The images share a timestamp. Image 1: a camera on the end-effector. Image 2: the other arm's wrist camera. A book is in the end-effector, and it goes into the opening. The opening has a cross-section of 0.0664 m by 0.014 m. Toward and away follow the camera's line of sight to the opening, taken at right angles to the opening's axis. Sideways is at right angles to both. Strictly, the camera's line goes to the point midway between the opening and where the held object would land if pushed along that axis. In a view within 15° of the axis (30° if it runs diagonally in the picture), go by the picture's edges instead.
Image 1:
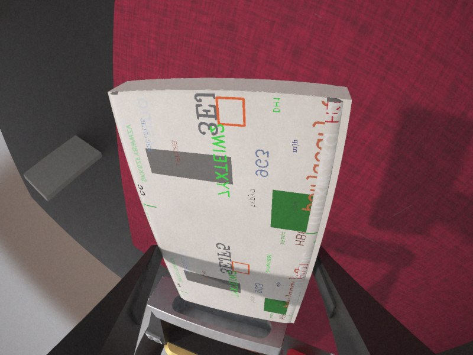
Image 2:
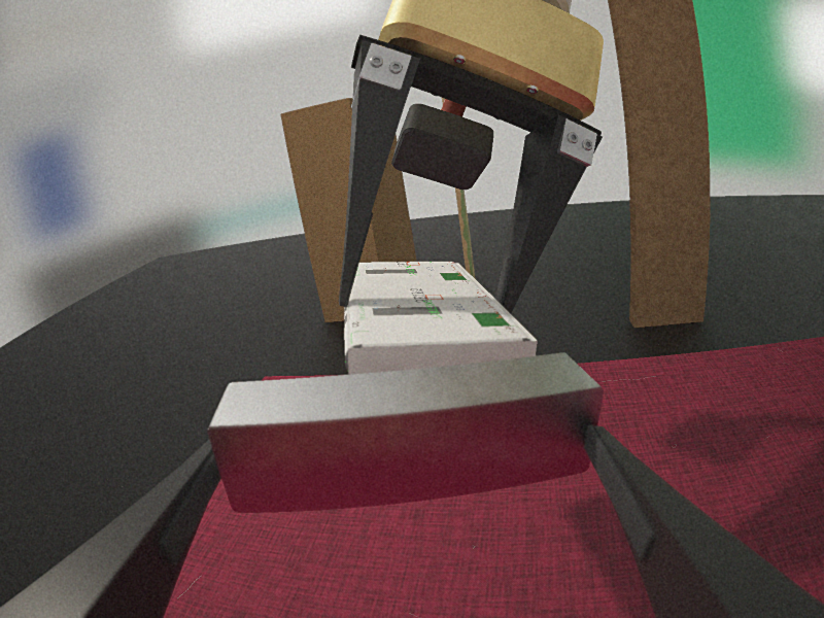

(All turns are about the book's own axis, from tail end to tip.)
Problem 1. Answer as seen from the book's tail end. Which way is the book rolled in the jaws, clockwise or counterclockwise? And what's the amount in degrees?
Clockwise, 17°

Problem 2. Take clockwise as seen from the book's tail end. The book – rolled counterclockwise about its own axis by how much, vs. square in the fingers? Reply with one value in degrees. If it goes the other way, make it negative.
-17

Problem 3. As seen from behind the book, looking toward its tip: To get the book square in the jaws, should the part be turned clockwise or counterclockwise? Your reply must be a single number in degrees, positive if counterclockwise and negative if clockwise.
17

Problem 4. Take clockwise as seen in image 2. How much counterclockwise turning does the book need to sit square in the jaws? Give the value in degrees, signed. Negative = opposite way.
-17
